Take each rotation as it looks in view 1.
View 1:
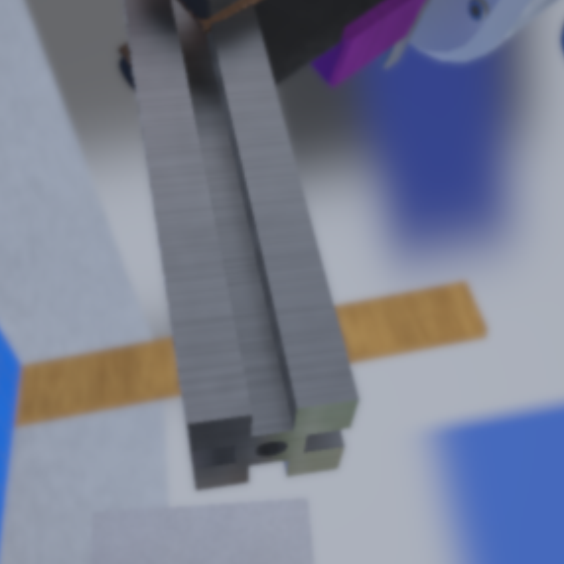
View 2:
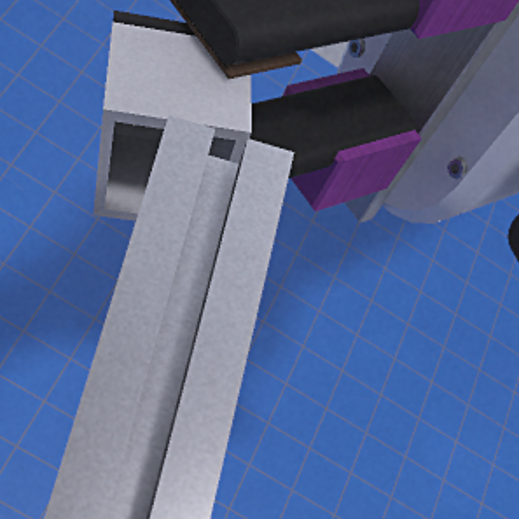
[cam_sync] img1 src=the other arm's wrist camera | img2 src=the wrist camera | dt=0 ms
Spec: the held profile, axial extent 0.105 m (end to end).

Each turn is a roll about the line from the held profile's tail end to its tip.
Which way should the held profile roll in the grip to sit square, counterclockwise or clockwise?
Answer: clockwise

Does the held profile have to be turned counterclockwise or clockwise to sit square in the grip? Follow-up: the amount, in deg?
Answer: clockwise, 6.1 degrees

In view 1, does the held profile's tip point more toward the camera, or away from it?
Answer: toward
